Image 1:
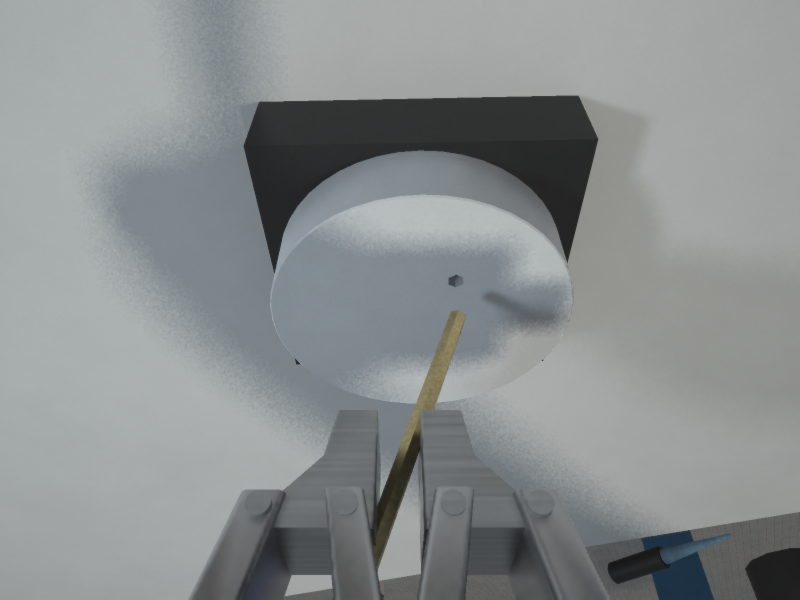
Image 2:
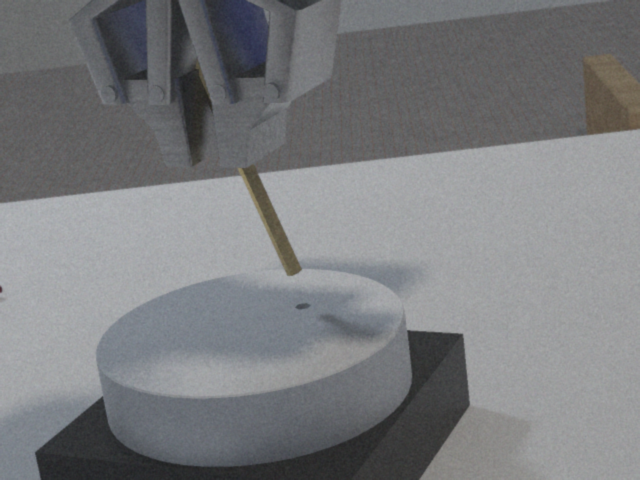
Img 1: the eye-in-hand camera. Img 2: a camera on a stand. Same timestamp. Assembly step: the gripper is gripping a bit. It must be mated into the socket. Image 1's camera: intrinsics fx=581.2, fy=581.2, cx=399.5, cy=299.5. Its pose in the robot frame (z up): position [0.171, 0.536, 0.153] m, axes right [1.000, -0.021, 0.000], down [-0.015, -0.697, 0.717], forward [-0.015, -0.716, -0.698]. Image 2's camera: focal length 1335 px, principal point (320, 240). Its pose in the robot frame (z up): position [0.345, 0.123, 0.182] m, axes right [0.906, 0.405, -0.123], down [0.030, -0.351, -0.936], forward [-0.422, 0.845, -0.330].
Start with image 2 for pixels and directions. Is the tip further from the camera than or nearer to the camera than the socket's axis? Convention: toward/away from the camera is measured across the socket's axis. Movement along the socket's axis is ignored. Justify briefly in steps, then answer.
Image 2: tip at (295, 273), socket at (302, 306)
Image 1: tip at (458, 315), socket at (456, 281)
Let g be the gap along the axis, d the offset away from image 2's camera, and s the offset to the right in image 2
s ≈ -0.9 mm
In image 2 it looks 9.2 mm out along the axis: 0.93 g + 0.37 d = 9.2
In image 1 it looks 8.7 mm out along the axis: 0.7 g - 0.67 d - 0.26 s = 8.7
Solving: g = 10.5 mm, d = -1.6 mm
Answer: nearer
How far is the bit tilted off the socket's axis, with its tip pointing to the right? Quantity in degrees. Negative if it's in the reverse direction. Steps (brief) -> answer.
Tip at (295, 273)
50 mm back along its center line: (218, 107)
If it were straight, that would be at (270, 97)
The difference has a component of 53.3 px to the left
At about 3.76 px/mm, that's 53.3 / 3.76 = 14.2 mm
Its tail end leans asin(14.2 / 50) = 16° that way, so its tip points to the right
Answer: 16
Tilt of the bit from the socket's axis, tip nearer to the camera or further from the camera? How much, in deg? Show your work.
If it were straight, the bit would be seen about 69° from end-on
It's seen about 79° from end-on
Its tail end leans 79 - 69 = 10° further from the camera, so its tip points nearer to the camera
Answer: nearer, 10 degrees
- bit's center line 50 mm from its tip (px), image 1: (393, 492)
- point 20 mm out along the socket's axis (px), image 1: (461, 338)
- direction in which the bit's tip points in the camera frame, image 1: [0.32, -0.68, 0.66]
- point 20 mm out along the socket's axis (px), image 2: (293, 239)
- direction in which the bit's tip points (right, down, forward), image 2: [0.41, 0.90, 0.18]
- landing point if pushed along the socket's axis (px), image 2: (299, 308)
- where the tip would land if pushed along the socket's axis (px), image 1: (455, 286)
